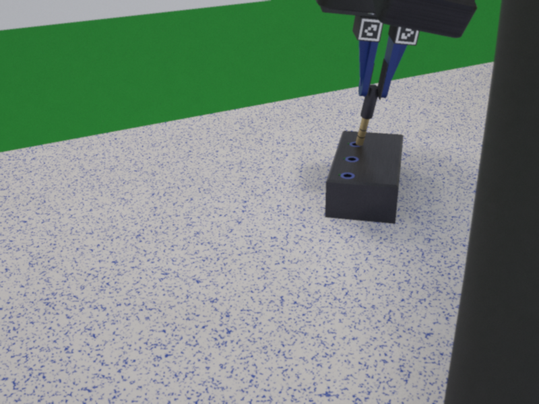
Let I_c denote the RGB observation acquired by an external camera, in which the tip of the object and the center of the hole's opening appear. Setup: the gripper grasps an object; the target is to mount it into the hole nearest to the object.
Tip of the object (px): [359, 144]
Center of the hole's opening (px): [355, 144]
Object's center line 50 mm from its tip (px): [371, 95]
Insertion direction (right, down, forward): [0.02, 0.88, 0.47]
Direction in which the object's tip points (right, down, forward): [-0.10, 0.71, 0.70]
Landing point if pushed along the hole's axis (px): [359, 145]
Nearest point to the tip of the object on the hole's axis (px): [355, 143]

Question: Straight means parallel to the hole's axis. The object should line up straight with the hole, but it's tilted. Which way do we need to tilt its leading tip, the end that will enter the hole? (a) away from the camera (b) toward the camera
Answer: b

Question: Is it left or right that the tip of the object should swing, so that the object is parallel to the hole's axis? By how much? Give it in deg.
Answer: Right, 9 deg

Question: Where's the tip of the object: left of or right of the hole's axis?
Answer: Right
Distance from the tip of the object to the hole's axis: 0.31 cm
